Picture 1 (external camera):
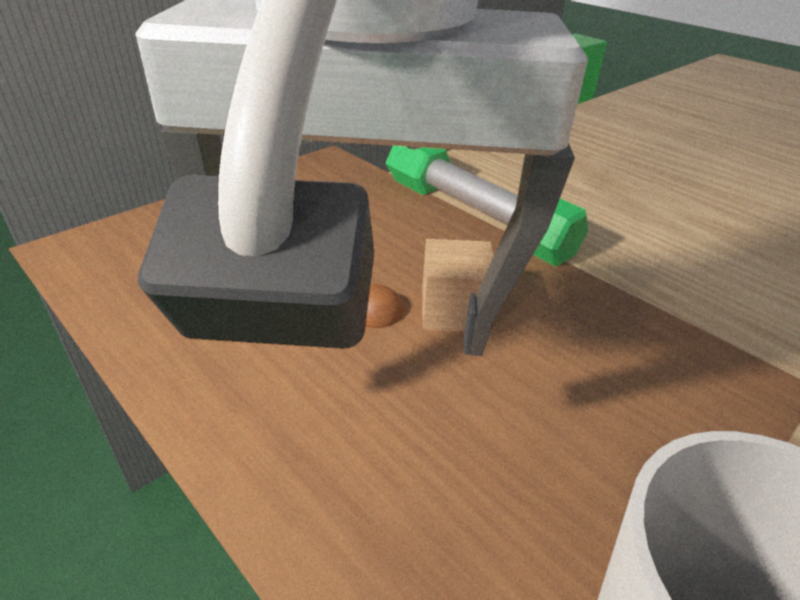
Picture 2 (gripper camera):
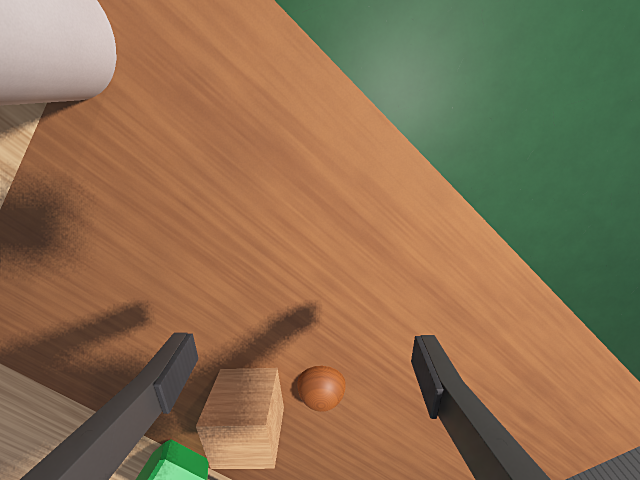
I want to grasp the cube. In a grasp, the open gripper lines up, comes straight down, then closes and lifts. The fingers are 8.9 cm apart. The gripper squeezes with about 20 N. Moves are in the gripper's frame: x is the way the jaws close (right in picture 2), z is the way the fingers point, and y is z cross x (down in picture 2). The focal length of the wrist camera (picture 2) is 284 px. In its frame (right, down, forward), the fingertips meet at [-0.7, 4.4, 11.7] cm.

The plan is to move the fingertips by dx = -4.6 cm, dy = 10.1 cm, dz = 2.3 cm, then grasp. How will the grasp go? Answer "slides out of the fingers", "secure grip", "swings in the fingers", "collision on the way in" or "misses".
secure grip
